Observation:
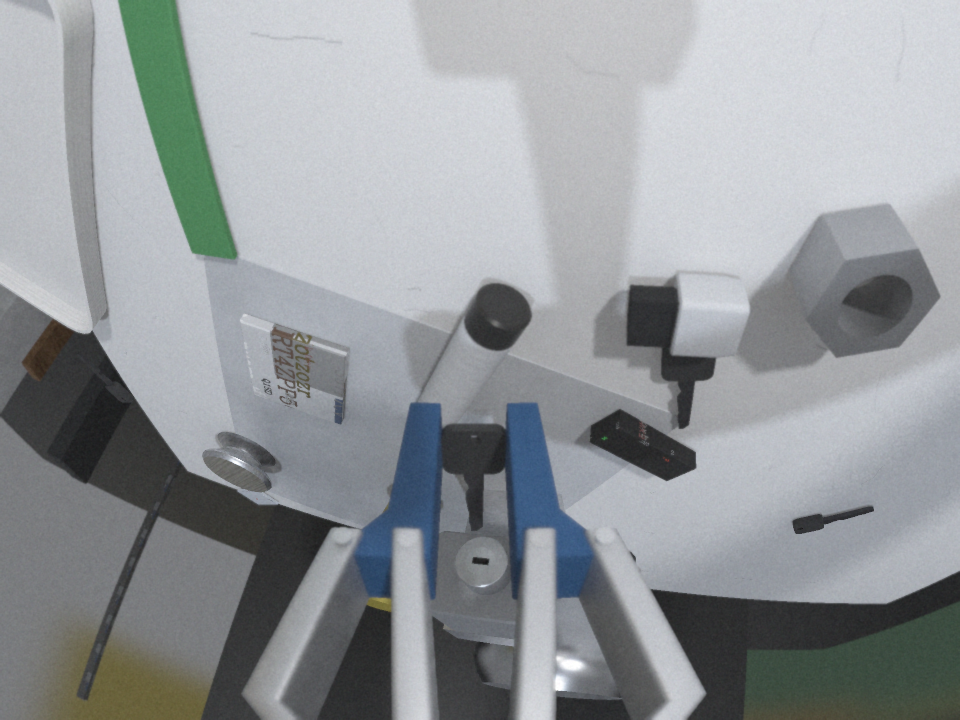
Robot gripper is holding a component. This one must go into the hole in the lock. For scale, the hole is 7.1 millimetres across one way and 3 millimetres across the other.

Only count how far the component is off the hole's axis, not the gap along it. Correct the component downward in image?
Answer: Yes
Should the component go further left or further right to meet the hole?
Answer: left
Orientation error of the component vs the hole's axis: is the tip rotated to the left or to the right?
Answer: Left
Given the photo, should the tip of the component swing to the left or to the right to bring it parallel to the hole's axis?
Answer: Right
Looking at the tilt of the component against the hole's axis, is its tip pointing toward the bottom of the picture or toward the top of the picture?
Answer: Down
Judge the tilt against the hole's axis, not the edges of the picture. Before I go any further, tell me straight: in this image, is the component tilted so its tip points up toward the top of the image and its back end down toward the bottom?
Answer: No
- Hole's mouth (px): (480,561)
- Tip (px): (473,528)
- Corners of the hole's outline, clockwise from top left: (473,556), (489,558), (488,565), (471,563)
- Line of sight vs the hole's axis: 23°
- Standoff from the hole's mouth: 28.4 mm
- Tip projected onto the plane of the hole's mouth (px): (490,553)
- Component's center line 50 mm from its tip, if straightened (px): (432,463)
